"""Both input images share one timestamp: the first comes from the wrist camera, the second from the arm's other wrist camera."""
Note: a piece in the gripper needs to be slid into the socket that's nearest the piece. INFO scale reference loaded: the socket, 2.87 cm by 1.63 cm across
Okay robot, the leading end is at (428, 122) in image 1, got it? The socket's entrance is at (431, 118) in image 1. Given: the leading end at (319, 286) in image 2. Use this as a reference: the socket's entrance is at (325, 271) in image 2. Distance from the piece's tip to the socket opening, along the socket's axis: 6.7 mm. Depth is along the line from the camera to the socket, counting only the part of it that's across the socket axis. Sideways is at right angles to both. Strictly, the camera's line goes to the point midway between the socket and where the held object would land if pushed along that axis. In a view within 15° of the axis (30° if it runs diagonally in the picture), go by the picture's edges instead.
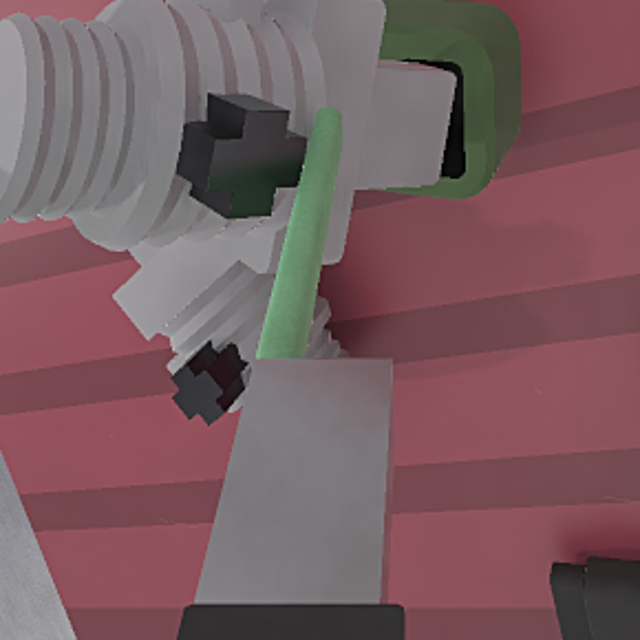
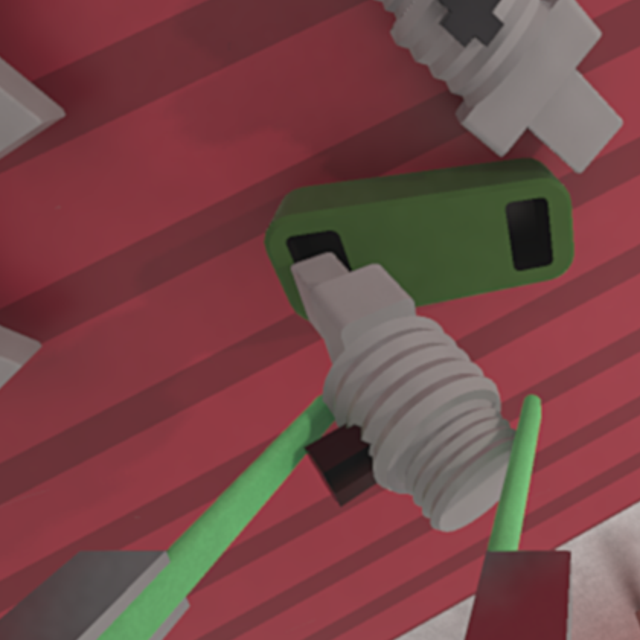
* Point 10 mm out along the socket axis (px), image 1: (416, 134)
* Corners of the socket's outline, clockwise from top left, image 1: (396, 58), (462, 62), (465, 180), (401, 172)
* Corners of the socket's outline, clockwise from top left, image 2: (282, 237), (337, 228), (363, 301), (314, 311)
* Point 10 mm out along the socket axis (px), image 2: (322, 285)
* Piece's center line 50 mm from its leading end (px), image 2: (400, 384)
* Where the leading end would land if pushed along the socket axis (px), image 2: (321, 276)
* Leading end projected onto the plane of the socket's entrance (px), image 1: (438, 112)
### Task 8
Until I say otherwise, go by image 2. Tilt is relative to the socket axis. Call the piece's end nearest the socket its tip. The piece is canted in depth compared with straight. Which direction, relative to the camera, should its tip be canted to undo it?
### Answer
Away from the camera
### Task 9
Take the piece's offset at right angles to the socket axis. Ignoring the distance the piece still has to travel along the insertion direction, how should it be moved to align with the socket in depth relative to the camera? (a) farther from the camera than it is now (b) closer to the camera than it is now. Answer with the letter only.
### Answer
b
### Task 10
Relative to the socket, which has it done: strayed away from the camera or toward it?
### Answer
away
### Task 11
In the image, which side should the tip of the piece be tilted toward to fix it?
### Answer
Right
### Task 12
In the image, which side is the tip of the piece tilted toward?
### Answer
Left
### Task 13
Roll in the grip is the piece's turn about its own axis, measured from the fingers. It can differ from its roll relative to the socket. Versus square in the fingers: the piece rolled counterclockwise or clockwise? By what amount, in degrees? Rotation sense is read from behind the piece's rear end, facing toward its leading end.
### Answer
Clockwise, 14 deg
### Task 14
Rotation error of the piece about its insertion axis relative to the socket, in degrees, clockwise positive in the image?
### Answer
+4
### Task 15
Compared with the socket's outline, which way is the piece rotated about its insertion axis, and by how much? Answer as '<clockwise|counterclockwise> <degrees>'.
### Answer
clockwise 4
